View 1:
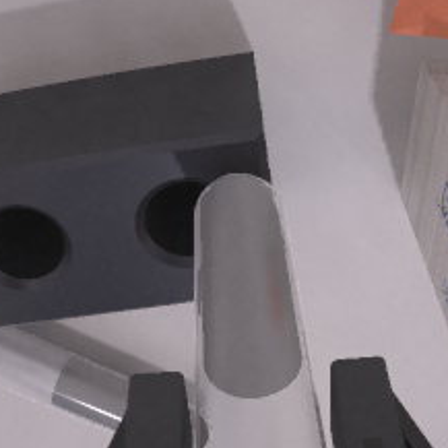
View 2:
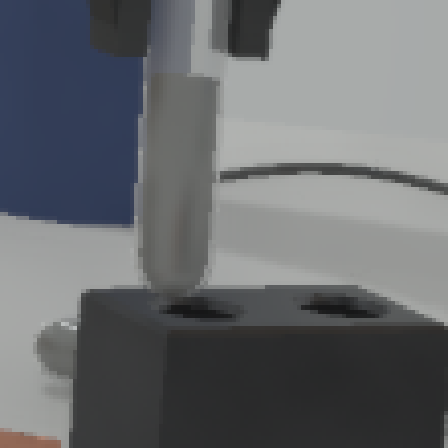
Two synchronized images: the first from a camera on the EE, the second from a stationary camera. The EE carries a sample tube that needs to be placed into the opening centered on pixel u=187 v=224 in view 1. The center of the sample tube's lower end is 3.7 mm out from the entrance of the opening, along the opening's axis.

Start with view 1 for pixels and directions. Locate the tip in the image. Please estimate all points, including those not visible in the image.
x=237, y=196

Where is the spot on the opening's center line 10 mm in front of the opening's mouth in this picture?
x=186, y=256

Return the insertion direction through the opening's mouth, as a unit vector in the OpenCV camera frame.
[-0.06, -0.59, 0.81]

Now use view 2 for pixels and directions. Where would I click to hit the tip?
x=170, y=297

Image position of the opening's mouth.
x=198, y=307

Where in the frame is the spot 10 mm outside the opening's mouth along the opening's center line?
x=202, y=256

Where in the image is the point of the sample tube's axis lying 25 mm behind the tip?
x=178, y=167

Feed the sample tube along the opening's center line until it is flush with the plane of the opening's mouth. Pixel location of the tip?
x=169, y=316

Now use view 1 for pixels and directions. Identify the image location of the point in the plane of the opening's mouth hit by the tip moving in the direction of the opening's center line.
x=237, y=185

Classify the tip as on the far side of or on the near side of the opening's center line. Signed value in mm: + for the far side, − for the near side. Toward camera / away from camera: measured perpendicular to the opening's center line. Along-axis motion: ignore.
-8

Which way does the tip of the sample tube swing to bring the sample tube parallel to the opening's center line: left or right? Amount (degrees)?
0.9° right

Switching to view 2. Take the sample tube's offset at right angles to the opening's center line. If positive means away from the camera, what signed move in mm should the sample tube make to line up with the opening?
+10 mm

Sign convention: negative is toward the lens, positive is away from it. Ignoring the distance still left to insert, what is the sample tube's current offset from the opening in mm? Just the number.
-10
